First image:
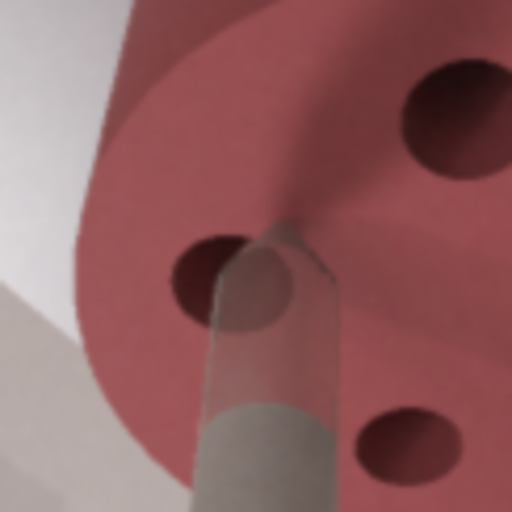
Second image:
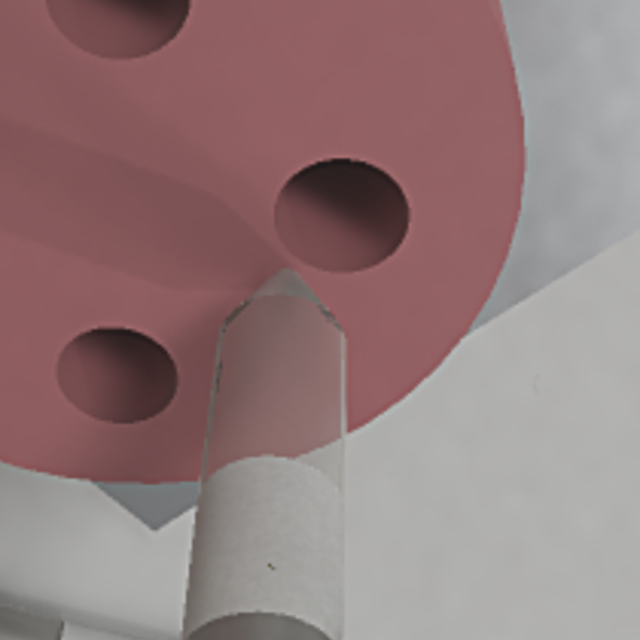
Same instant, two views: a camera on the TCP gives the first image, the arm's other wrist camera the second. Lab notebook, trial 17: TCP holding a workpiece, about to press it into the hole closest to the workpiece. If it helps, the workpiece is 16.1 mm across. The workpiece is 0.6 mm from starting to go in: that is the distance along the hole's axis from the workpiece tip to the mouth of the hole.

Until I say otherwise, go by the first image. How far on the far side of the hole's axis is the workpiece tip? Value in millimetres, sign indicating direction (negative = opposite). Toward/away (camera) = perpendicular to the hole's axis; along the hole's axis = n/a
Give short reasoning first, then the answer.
The first image: tip at [281, 232], hole at [232, 285]
The second image: tip at [286, 280], hole at [341, 217]
Let g be the gap along the axis, d the offset away from the first image's camera, and s the offset to the right in the first image
s ≈ 6.2 mm
In the first image it looks -8.0 mm out along the axis: 0.6 g + 0.8 d - 0.02 s = -8.0
In the second image it looks 8.6 mm out along the axis: 0.53 g - 0.84 d - 0.08 s = 8.6
Solving: g = 0.7 mm, d = -10.4 mm
=> -10.4

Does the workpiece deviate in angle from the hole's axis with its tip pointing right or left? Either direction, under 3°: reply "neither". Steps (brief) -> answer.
Tip at [281, 232]
50 mm back along its center line: [265, 494]
If it were straight, that would be at [265, 494]
The difference has a component of 0.0 px left
At about 9.05 px/mm, that's 0.0 / 9.05 = 0.0 mm
Its back end leans asin(0.0 / 50) = 0° that way
=> neither
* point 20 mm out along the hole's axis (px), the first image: [223, 378]
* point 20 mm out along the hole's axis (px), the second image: [340, 307]
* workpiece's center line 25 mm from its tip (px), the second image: [277, 401]
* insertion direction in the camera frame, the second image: [0.00, -0.72, 0.70]
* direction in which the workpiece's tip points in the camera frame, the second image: [0.00, -0.72, 0.70]
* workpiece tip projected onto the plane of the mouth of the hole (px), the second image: [286, 278]
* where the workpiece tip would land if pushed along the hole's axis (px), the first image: [281, 229]
